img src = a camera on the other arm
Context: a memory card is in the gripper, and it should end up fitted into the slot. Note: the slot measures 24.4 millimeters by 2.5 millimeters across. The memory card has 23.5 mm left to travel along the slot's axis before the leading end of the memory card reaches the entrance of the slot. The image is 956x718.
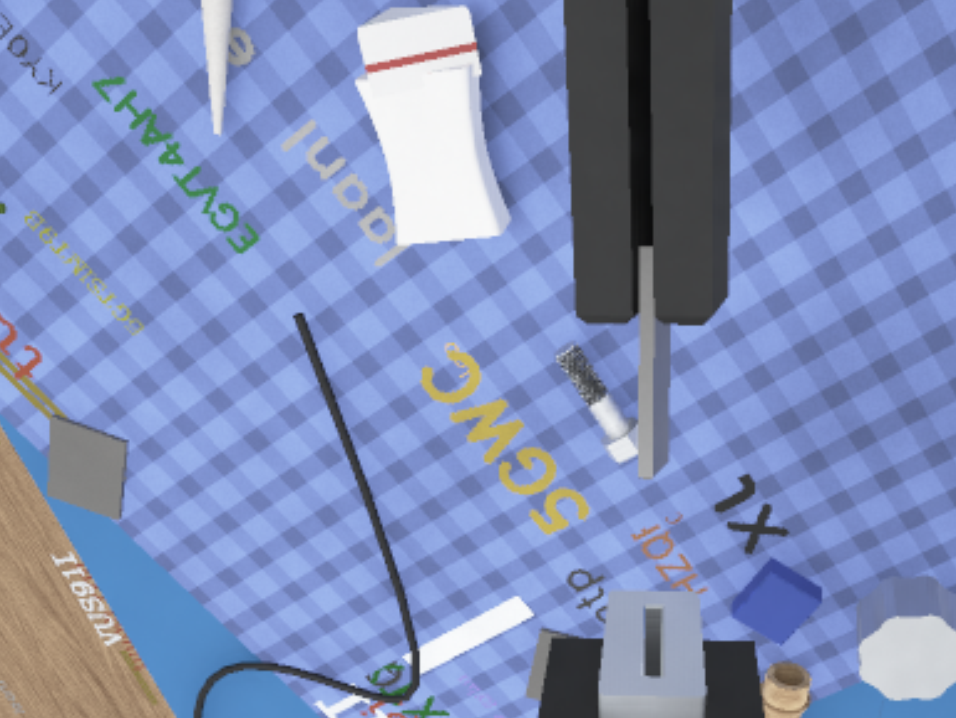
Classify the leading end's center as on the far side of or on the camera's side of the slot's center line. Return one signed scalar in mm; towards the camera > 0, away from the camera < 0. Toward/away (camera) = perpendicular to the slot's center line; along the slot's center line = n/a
-10.9
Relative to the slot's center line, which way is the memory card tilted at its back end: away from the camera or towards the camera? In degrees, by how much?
Away, 11°
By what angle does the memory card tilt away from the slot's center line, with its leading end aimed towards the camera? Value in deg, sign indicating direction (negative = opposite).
11
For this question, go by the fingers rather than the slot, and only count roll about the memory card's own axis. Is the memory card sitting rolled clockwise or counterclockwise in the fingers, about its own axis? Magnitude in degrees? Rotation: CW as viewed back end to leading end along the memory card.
Counterclockwise, 3°
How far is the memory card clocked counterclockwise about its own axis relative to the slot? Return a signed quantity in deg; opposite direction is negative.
-6
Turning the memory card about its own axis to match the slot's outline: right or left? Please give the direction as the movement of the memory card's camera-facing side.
Right
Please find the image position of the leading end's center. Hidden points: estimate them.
(654, 470)
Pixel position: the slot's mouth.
(653, 638)
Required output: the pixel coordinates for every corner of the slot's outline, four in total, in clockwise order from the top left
(646, 605), (661, 606), (661, 675), (643, 674)
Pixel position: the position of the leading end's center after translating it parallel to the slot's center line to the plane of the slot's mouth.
(651, 609)
